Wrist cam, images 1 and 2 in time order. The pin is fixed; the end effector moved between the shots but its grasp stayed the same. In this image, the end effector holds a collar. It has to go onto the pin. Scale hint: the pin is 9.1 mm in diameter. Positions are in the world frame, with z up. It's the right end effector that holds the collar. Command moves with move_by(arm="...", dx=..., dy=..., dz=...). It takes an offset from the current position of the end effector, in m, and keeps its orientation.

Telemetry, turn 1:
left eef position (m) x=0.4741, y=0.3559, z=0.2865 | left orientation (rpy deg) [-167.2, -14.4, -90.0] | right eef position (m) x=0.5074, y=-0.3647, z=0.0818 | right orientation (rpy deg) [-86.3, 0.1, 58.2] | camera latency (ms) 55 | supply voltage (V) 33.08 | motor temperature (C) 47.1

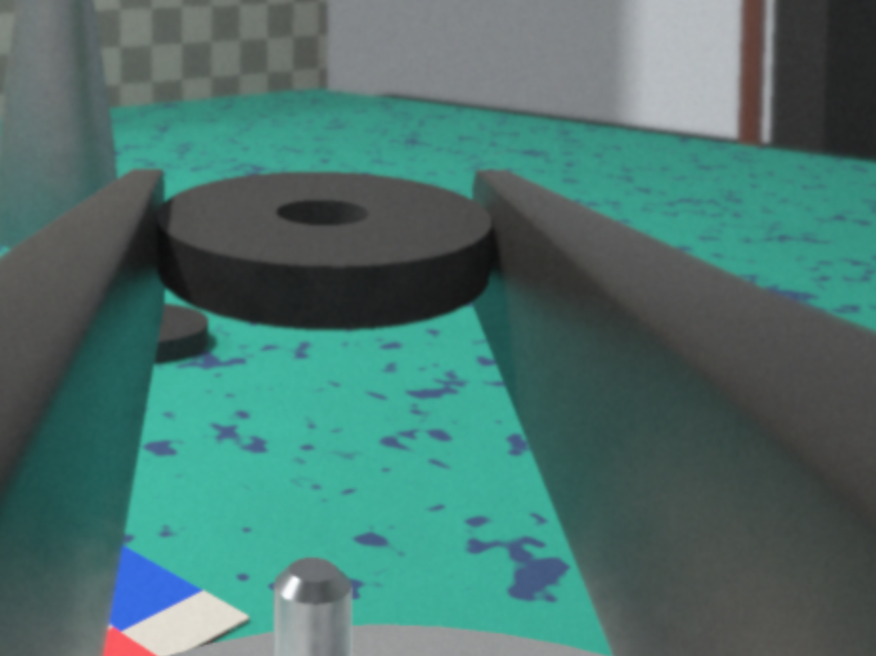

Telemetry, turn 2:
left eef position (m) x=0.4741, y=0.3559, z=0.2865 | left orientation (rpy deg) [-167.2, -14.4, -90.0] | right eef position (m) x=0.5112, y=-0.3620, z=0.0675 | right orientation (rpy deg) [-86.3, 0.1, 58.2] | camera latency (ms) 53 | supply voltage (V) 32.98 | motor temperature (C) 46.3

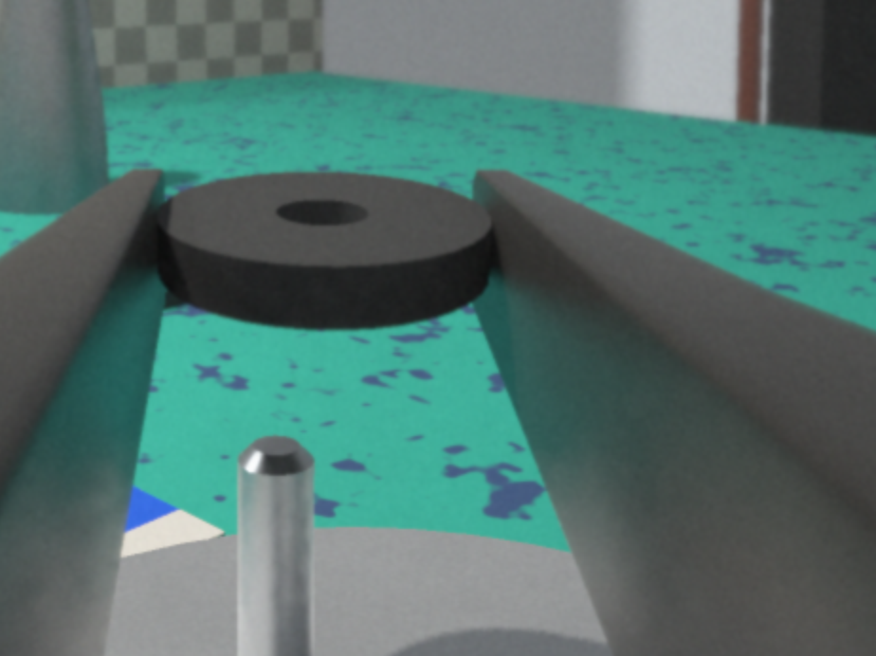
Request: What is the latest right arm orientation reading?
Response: [-86.3, 0.1, 58.2]
